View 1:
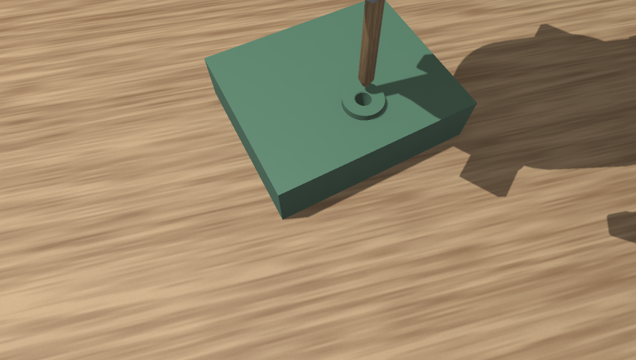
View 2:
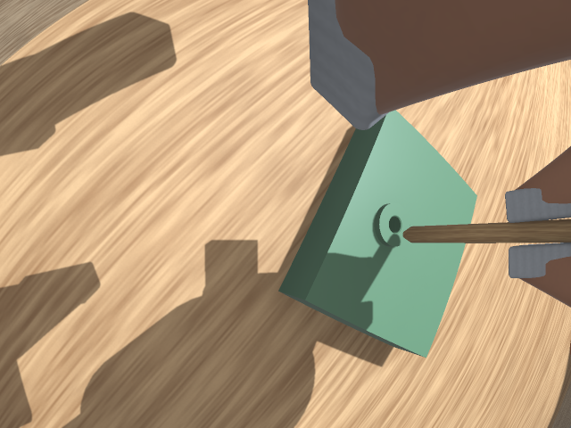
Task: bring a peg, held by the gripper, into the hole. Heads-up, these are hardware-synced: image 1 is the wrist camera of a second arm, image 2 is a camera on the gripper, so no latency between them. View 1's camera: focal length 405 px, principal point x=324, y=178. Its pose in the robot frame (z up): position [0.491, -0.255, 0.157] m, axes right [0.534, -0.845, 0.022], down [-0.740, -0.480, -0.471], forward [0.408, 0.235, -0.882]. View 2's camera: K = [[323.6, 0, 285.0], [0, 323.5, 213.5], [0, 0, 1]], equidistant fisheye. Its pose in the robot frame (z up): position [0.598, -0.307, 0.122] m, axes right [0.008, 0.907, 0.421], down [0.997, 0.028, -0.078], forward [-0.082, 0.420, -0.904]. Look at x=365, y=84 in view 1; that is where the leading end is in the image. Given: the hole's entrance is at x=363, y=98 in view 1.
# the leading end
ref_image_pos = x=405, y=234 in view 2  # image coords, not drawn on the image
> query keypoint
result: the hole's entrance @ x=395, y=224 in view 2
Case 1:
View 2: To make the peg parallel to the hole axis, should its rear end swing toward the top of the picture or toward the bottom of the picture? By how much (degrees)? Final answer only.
up, 1°
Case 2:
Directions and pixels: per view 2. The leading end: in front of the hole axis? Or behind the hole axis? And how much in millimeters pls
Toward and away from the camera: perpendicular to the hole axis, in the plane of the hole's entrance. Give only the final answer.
behind, 1.8 mm
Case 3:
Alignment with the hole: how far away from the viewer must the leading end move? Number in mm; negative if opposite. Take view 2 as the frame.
-1.8
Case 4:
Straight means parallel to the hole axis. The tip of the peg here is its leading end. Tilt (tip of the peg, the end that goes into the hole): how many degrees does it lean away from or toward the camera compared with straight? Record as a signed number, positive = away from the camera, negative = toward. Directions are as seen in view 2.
-3°
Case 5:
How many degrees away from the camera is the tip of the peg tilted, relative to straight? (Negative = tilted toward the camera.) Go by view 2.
-3°
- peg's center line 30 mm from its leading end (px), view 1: x=372, y=22
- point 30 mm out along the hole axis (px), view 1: x=372, y=42
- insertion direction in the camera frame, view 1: [-0.02, 0.47, 0.88]
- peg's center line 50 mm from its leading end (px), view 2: x=522, y=232
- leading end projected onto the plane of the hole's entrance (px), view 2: x=399, y=234
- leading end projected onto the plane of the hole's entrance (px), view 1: x=364, y=89
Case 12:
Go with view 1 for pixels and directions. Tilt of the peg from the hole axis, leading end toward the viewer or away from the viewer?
toward
